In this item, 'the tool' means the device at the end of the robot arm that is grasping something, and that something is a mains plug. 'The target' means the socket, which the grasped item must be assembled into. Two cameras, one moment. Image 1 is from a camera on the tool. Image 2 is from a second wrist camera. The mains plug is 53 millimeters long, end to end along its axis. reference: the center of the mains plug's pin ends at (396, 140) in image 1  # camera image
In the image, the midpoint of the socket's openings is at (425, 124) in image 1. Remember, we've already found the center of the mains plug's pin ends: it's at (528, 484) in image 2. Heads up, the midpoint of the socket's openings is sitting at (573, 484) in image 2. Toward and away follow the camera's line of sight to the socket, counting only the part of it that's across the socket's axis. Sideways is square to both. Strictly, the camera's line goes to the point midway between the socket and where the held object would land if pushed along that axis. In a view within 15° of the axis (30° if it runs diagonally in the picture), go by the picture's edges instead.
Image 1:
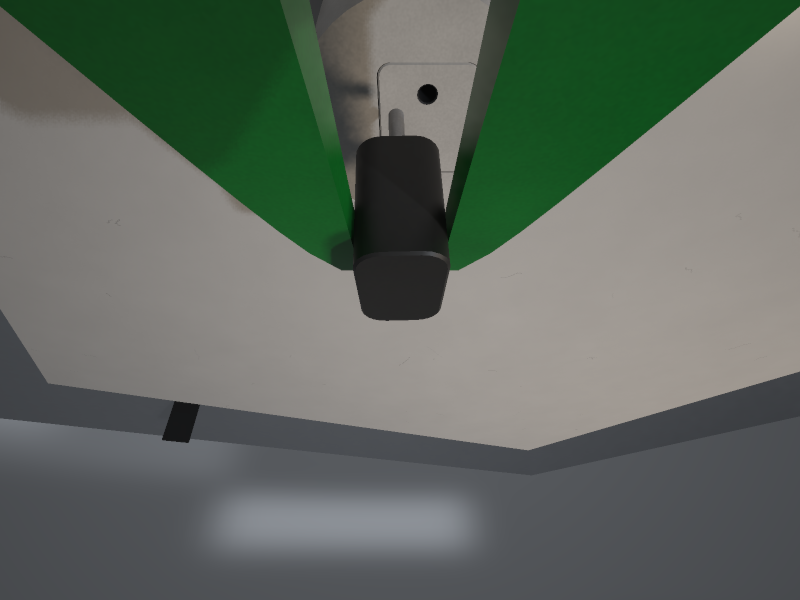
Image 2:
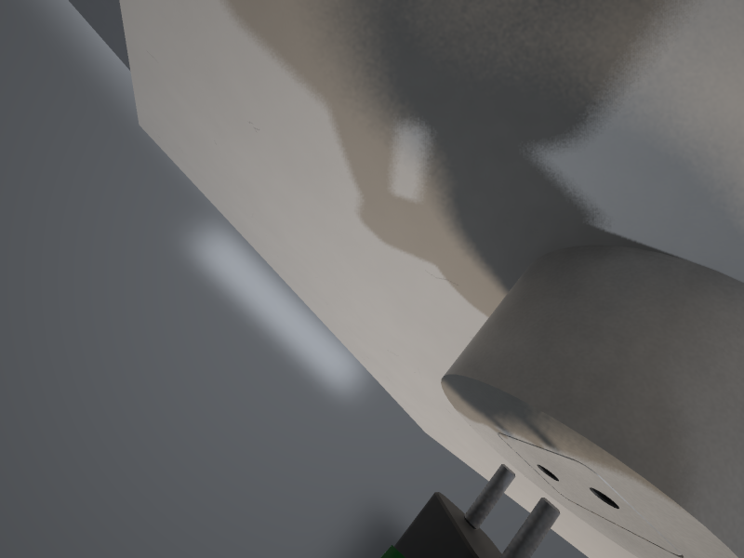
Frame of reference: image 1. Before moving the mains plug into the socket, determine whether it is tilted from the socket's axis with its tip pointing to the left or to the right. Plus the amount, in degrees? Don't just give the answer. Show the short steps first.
Tip at (396, 140)
50 mm back along its center line: (401, 284)
If it were straight, that would be at (395, 268)
The difference has a component of 4.5 px to the right
At about 4.11 px/mm, that's 4.5 / 4.11 = 1.1 mm
Its tail end leans asin(1.1 / 50) = 1° that way, so its tip points to the left
So: left, 1°

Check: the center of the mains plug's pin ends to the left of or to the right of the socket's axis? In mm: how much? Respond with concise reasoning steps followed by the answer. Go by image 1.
Tip at (396, 140), socket at (425, 124)
Gap along the axis ≈ 7.8 mm
Pushed straight in, it lands at (396, 126)
Its miss has a component of 29.3 px to the left
Scale that way ≈ 3.14 px/mm
Offset = 29.3 / 3.14 = 9.3 mm
So: left, 9.3 mm

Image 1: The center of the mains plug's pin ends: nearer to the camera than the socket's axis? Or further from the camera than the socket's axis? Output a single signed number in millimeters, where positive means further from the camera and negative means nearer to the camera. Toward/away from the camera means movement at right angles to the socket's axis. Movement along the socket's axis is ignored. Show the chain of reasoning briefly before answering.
Image 1: tip at (396, 140), socket at (425, 124)
Image 2: tip at (528, 484), socket at (573, 484)
Let g be the gap along the axis, d the offset away from image 1's camera, and s the offset to the right in image 1
s ≈ -9.3 mm
In image 1 it looks 3.7 mm out along the axis: 0.53 g + 0.85 d + 0.06 s = 3.7
In image 2 it looks 6.5 mm out along the axis: 0.98 g + 0.17 d + 0.13 s = 6.5
Solving: g = 7.8 mm, d = 0.1 mm
So: 0.1

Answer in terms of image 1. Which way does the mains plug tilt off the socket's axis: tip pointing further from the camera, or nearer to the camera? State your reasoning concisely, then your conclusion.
If it were straight, the mains plug would be seen about 34° from end-on
It's seen about 42° from end-on
Its tail end leans 42 - 34 = 8° further from the camera, so its tip points nearer to the camera
So: nearer
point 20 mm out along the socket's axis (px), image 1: (428, 164)
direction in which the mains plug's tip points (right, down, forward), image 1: [-0.03, -0.90, 0.44]
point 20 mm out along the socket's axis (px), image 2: (531, 557)
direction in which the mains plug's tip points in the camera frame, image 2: [0.66, -0.74, 0.16]
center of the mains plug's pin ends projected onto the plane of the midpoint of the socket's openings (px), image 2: (544, 458)

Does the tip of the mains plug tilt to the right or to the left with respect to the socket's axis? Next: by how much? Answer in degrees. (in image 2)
right, 3°

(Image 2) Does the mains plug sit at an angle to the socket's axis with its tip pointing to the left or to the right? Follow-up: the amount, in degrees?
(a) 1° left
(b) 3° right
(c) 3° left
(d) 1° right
b
